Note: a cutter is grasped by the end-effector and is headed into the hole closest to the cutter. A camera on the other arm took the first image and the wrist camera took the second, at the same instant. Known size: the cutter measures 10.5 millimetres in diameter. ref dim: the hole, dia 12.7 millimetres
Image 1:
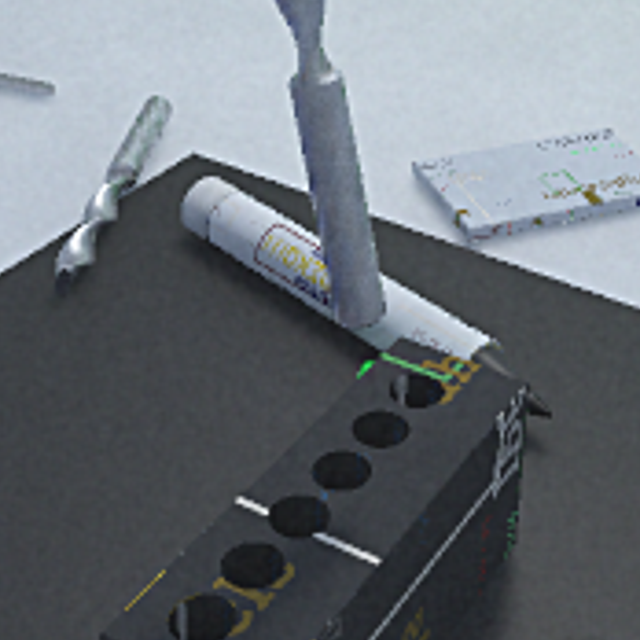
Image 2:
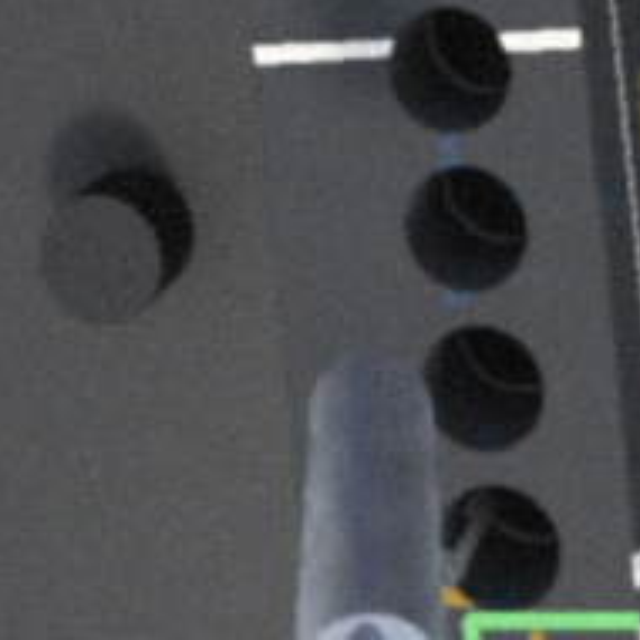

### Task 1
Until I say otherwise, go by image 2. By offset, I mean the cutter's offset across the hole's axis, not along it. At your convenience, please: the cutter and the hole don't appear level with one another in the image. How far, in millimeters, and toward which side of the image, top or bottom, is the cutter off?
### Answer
Toward the bottom, 5.2 mm

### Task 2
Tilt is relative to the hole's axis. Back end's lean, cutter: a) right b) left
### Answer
a

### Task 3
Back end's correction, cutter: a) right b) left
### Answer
b

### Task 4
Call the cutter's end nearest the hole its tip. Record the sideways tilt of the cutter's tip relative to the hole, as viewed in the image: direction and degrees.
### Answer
Left, 14.4°
